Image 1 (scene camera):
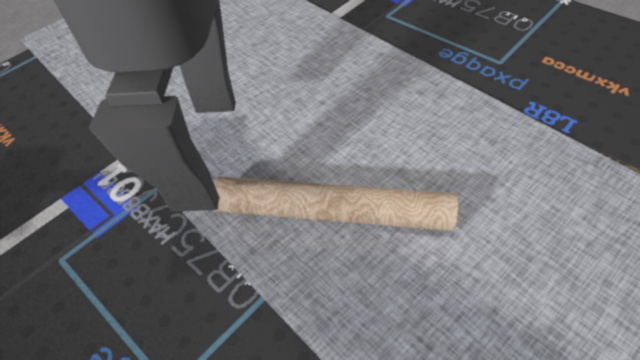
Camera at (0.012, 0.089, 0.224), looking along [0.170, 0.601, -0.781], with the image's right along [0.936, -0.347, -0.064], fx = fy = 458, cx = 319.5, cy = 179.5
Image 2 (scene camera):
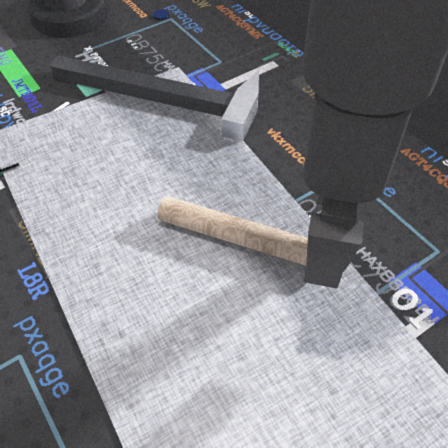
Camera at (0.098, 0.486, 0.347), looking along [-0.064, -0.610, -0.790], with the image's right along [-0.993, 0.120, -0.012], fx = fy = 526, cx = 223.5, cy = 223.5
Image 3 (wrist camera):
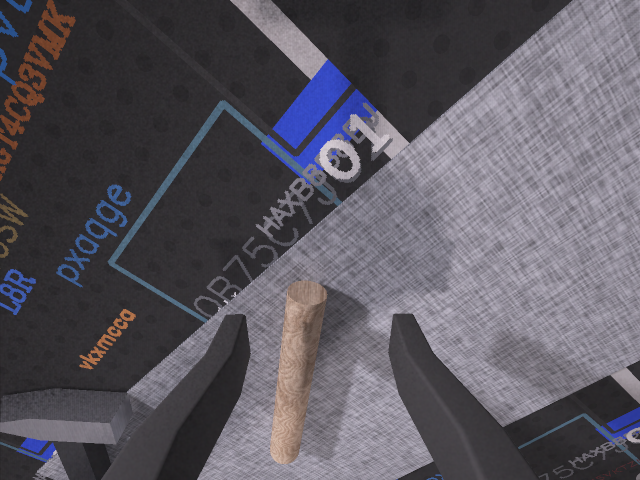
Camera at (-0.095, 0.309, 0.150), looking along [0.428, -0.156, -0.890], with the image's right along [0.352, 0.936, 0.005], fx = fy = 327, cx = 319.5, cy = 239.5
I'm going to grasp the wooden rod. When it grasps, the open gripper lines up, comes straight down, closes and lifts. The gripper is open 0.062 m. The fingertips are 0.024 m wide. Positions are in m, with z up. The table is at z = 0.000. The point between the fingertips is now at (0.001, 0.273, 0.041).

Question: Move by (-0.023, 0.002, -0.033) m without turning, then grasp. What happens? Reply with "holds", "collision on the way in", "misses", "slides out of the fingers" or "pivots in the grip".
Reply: misses

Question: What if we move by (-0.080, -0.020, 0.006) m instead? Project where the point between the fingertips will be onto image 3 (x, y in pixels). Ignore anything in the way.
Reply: (174, 190)
